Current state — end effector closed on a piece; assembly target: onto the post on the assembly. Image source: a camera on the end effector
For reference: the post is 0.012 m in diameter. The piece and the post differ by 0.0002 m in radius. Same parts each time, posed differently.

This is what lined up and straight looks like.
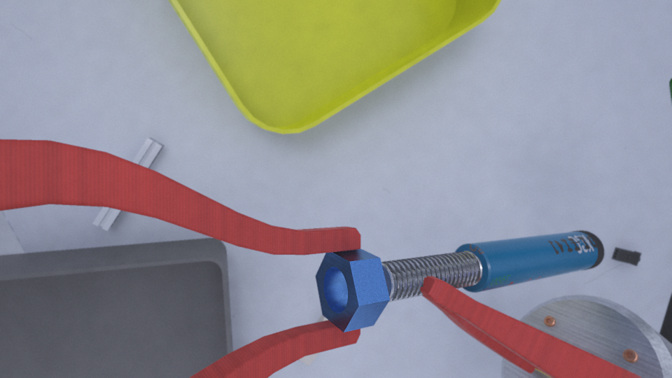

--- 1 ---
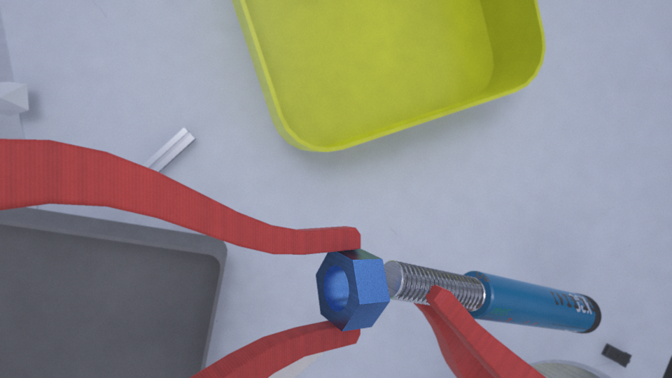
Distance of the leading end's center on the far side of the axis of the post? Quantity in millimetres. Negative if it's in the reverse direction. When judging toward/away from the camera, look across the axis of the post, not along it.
-2.1
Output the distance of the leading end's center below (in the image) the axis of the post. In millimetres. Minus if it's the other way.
3.0
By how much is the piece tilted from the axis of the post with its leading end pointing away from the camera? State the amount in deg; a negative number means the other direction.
0
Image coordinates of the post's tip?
(389, 279)
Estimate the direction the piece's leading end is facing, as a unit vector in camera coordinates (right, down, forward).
[0.83, 0.07, 0.55]
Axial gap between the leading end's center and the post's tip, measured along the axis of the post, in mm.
10.1 mm

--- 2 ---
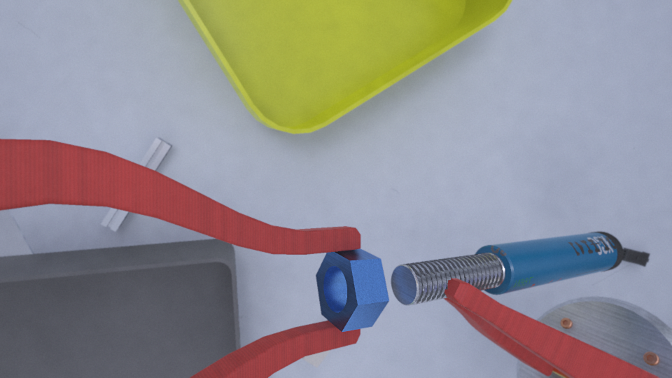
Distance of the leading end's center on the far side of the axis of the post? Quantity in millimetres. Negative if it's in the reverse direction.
5.0
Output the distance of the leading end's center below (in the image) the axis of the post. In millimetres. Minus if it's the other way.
-1.5
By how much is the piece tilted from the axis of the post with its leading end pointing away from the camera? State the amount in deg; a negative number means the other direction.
0
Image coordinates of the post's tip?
(403, 285)
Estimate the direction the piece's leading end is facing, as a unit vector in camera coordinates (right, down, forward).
[0.85, 0.04, 0.52]
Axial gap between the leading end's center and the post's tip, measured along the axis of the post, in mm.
9.4 mm
